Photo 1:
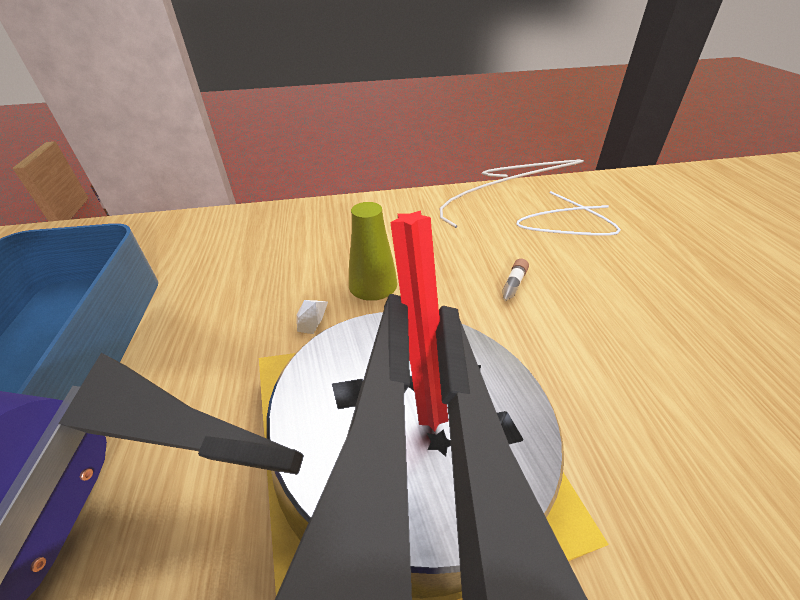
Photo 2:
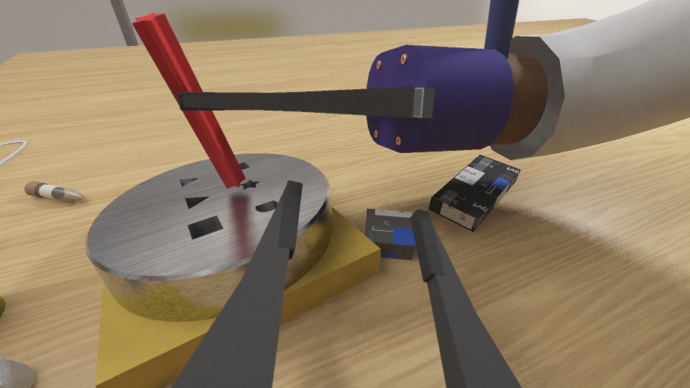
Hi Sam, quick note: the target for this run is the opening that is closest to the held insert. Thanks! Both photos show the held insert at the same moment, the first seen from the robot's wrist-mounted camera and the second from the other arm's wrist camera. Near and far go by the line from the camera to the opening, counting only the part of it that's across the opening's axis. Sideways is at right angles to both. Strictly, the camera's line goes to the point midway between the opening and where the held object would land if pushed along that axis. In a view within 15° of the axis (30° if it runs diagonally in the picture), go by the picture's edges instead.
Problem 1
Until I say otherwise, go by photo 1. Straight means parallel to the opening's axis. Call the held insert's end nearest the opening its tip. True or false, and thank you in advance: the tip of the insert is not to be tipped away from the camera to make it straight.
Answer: False

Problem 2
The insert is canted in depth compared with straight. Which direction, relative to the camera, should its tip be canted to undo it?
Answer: Away from the camera

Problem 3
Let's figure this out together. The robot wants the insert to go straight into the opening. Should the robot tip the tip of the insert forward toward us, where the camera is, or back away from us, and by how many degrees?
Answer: Back away from us, 3 degrees.

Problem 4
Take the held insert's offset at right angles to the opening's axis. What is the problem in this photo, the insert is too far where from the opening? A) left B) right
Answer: A

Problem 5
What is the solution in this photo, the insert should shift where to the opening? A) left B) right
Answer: B

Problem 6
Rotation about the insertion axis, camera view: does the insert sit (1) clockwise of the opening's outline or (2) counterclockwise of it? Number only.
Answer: 1

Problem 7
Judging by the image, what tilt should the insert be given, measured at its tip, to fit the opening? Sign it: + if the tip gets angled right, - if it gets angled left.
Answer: -16°

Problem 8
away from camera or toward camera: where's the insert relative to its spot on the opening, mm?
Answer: away from camera, 6.3 mm

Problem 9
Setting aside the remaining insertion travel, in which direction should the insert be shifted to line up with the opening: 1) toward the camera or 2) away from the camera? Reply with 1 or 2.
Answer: 1

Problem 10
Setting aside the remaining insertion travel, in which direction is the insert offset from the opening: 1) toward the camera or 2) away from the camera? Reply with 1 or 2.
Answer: 2
